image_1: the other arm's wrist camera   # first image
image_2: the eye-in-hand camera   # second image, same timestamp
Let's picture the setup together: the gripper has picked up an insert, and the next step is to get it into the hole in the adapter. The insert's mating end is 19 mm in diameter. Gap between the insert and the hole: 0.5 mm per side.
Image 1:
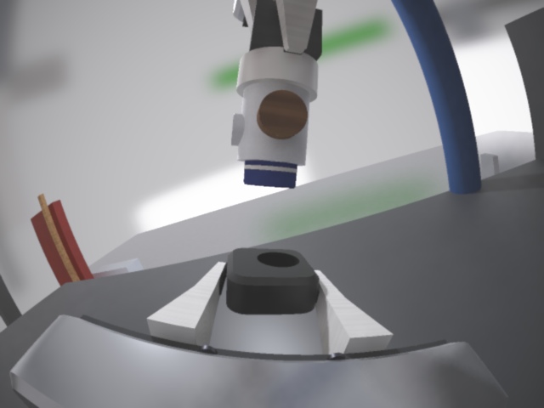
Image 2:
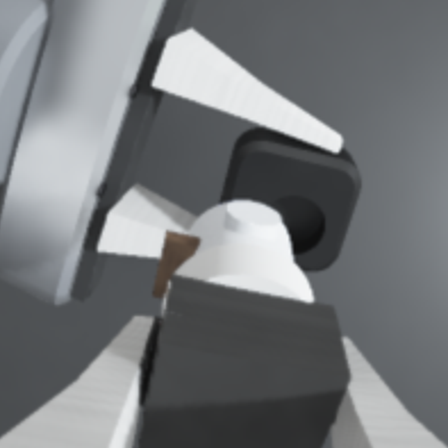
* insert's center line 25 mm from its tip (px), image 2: (238, 285)
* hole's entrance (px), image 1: (278, 259)
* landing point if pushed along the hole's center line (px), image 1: (262, 275)
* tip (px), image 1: (269, 186)

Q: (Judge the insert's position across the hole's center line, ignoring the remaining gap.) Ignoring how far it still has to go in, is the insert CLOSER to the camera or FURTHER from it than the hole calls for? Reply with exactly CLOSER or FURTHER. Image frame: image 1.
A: CLOSER
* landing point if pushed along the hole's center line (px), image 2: (240, 183)
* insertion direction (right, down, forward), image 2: [0.00, -0.33, 0.94]
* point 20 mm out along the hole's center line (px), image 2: (296, 256)

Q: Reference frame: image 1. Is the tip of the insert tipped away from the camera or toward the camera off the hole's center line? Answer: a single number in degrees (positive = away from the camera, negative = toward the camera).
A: -1.5

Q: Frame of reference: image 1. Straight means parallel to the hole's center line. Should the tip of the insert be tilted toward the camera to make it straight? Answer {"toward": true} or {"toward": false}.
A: {"toward": false}
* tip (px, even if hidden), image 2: (237, 234)
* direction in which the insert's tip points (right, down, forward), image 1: [-0.08, 0.99, 0.11]

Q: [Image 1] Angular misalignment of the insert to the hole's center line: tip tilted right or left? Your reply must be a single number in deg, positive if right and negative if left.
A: 0.3
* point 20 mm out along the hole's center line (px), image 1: (282, 217)
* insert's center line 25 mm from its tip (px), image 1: (274, 117)
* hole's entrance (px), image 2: (292, 226)
